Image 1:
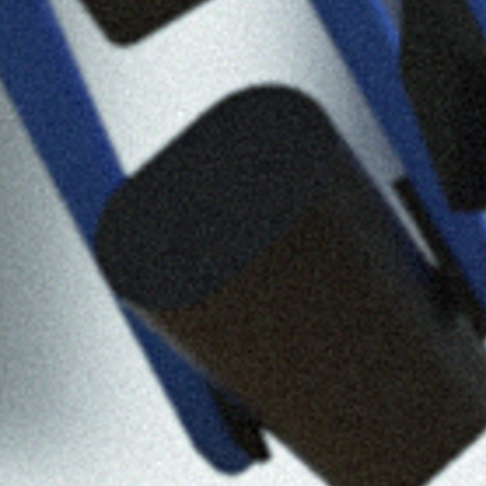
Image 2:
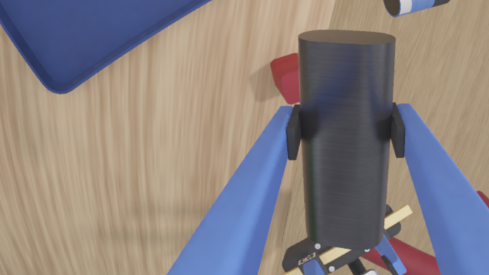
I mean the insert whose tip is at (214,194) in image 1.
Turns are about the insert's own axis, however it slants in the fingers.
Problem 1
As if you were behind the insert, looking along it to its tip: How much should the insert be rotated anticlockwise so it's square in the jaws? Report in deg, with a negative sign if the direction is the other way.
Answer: 13.3

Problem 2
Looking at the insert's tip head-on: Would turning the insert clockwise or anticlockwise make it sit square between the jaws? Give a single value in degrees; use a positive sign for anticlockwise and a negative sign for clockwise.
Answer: -13.3
